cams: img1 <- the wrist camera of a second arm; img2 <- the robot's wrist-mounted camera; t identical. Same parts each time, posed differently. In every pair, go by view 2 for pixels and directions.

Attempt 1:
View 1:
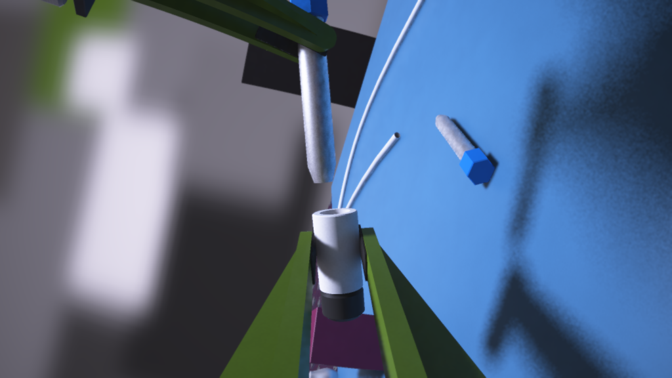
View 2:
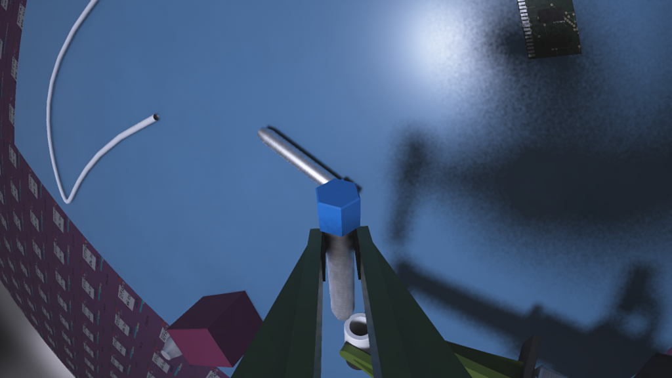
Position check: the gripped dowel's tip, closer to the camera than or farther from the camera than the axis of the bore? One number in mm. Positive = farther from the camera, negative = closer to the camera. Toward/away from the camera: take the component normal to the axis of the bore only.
+0.8
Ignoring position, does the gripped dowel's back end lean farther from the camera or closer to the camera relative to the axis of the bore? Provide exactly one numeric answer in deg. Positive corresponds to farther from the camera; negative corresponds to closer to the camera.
0
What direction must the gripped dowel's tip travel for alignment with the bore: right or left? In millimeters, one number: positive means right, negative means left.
+8.2
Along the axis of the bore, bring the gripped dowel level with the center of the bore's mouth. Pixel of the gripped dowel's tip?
(343, 325)
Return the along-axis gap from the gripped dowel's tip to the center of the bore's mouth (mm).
10.4 mm

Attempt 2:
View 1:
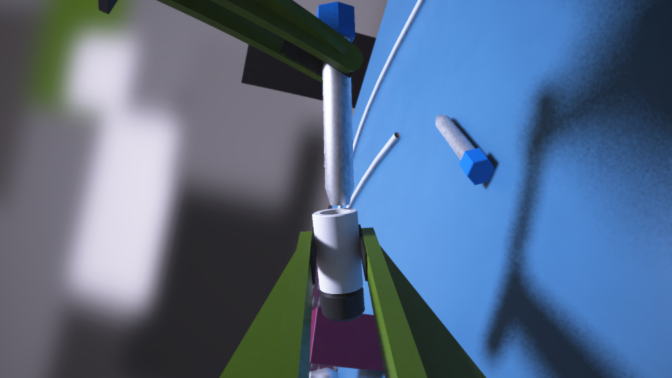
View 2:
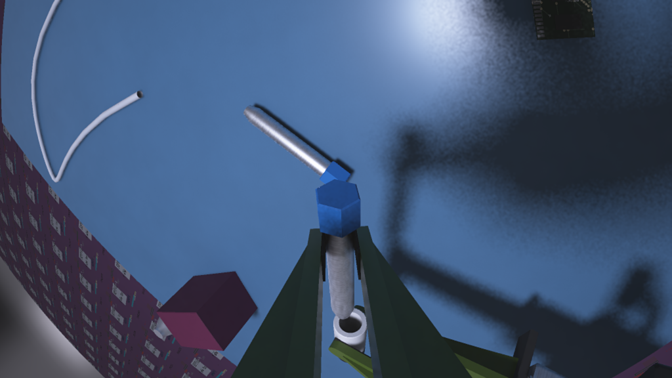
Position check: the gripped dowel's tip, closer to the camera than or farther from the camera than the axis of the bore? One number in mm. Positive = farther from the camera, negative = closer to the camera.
+4.4
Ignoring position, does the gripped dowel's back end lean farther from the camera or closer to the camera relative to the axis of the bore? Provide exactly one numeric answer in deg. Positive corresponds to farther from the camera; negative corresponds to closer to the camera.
+4
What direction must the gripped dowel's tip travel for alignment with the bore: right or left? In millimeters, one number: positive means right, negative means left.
+3.4
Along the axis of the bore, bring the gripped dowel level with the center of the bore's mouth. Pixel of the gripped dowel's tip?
(343, 314)
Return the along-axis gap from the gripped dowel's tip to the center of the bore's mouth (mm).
1.7 mm

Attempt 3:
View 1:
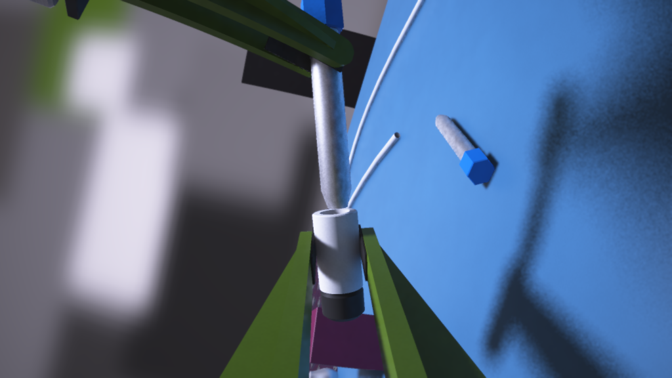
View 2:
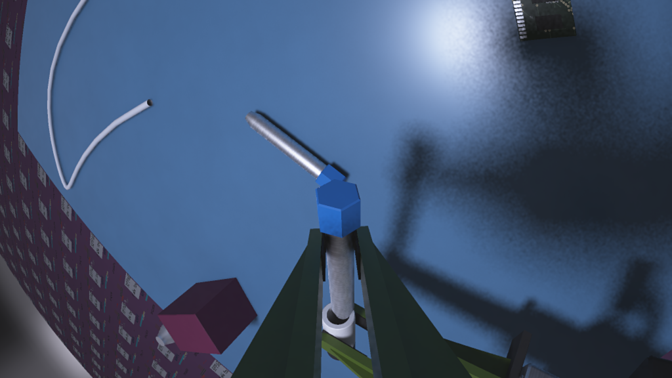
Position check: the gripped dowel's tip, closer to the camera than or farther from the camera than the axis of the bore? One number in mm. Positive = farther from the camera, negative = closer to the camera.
-0.2
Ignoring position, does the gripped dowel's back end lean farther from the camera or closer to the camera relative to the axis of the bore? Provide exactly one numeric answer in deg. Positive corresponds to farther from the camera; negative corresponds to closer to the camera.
0
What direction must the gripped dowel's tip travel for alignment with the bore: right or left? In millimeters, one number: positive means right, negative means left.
-2.4
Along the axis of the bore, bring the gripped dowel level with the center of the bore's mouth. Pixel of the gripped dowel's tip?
(343, 314)
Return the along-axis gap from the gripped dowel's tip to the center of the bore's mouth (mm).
1.8 mm
